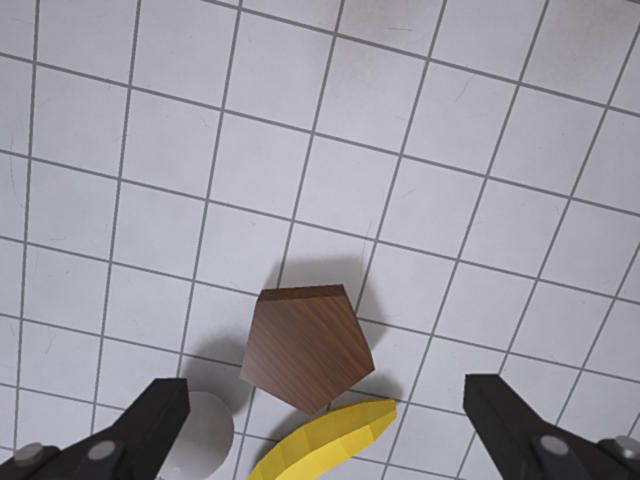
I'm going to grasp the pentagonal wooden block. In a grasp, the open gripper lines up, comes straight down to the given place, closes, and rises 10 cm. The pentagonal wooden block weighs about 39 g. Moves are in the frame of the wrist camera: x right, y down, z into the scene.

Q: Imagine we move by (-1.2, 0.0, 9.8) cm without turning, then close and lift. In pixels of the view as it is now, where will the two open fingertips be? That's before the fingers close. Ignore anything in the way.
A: (231, 318) and (370, 315)

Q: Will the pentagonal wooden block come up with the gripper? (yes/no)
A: yes

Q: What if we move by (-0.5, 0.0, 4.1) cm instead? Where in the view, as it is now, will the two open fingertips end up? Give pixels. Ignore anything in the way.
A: (214, 350) and (409, 347)

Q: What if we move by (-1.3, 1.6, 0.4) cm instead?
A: (151, 441) and (416, 438)

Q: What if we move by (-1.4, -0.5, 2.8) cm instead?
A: (180, 346) and (395, 343)

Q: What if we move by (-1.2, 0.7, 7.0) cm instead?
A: (218, 344) and (380, 342)

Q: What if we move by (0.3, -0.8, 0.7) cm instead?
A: (206, 359) and (463, 355)

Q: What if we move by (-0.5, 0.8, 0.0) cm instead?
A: (170, 423) and (444, 419)
